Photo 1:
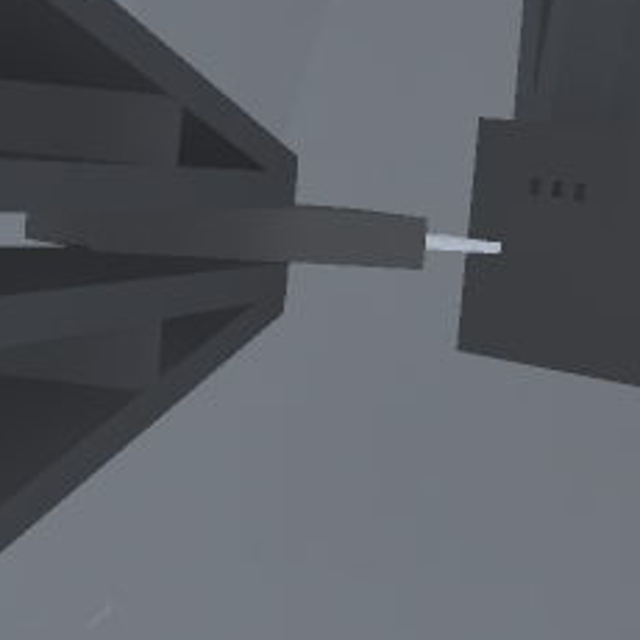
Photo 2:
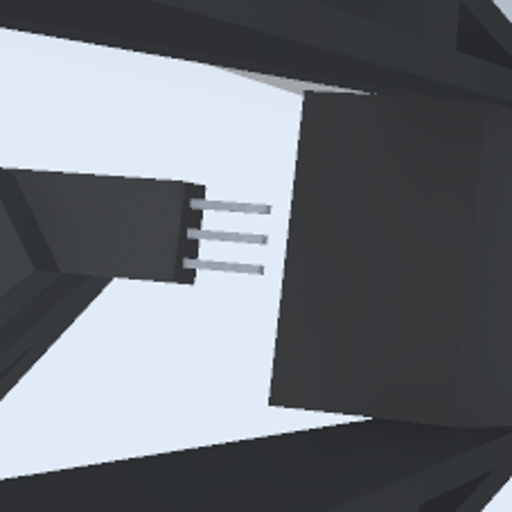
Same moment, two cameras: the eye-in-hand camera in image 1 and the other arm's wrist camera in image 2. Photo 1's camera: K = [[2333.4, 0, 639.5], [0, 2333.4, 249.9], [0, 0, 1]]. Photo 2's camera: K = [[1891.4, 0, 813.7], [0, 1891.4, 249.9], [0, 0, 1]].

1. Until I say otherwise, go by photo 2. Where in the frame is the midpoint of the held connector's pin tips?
[264, 239]
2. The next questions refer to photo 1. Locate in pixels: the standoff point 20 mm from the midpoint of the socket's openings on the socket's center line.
[333, 168]
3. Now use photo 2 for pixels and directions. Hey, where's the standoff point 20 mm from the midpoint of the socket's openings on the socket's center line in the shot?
[116, 206]
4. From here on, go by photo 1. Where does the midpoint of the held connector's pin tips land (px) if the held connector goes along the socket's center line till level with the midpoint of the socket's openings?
[563, 250]
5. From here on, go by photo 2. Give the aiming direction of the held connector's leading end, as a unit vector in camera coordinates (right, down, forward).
[0.95, 0.07, -0.31]
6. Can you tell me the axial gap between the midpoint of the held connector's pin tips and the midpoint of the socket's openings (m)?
0.0084 m
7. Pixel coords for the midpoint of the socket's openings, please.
[324, 222]
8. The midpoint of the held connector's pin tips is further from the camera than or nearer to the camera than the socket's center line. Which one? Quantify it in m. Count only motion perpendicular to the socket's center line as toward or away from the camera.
further, 0.0043 m
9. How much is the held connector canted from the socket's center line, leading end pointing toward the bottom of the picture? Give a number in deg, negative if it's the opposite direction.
0
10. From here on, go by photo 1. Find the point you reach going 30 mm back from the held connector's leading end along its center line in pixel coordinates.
[99, 218]
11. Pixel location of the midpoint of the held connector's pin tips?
[474, 244]
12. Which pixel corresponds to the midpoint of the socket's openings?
[555, 189]
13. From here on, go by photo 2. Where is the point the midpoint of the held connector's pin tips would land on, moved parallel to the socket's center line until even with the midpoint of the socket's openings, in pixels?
[351, 247]
